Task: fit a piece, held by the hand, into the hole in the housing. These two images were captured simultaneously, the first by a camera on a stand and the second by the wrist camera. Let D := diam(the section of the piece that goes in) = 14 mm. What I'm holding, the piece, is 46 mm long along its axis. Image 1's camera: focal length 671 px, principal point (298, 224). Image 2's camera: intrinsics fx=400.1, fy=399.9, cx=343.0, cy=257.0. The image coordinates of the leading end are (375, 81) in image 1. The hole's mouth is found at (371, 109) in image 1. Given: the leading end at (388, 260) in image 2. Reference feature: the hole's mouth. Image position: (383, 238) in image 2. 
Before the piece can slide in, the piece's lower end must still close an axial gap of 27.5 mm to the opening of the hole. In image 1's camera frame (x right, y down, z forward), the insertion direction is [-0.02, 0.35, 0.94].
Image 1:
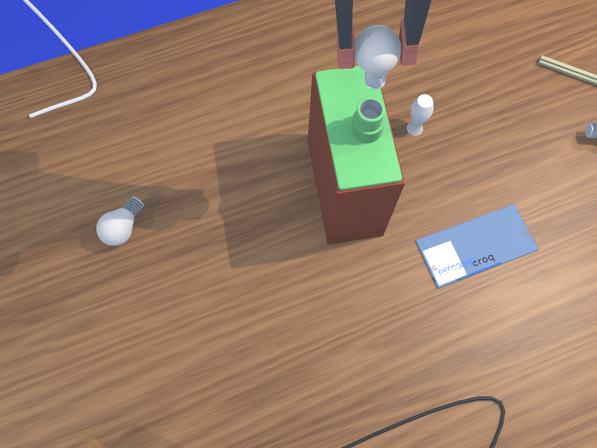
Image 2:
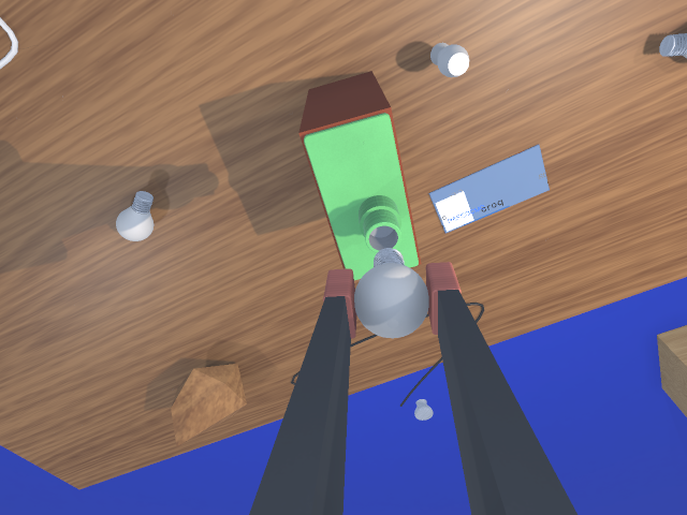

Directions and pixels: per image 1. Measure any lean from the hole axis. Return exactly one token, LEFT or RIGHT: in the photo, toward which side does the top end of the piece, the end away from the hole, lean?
LEFT
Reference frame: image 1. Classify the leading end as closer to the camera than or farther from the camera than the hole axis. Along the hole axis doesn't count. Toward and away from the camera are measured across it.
farther
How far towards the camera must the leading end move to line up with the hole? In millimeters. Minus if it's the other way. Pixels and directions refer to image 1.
4.7
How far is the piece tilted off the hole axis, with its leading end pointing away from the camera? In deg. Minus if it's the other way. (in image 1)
-3
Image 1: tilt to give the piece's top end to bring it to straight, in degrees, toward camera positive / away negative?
+3°
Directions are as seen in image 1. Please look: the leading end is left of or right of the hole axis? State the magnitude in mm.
1.7 mm left
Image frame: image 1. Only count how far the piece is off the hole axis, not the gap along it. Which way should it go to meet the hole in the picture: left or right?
Right
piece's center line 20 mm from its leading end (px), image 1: (376, 61)
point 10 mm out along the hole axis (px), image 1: (373, 101)
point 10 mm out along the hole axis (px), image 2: (385, 248)
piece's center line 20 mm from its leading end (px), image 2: (390, 284)
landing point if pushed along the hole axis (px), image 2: (382, 230)
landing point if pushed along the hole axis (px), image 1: (370, 102)
